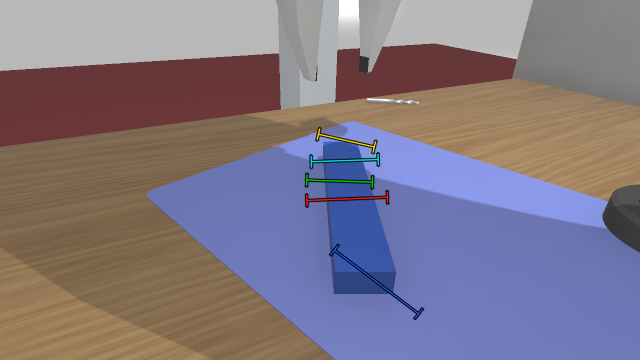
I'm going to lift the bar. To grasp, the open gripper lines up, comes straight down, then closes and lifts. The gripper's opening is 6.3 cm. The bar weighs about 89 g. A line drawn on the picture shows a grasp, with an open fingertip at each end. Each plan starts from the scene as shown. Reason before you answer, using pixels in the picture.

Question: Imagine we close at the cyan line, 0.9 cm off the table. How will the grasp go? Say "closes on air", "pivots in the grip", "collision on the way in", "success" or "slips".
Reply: Open fingertips: (311, 161) and (378, 159)
Way in: clear.
The fingers overlap it by 0.7 cm from their tips.
Width at the pads: 3.4 cm
Once gripped, the pads press on it about 5° from head-on.
Weight: about 89 g
Center of mass: (348, 196), 6.4 cm horizontally from the middle of where it's gripped
The pads can hold that.
Answer: success

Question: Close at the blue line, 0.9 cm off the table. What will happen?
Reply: Open fingertips: (334, 250) and (418, 313)
Way in: a finger hits the bar at (341, 236).
Answer: A finger hits the bar on the way in.
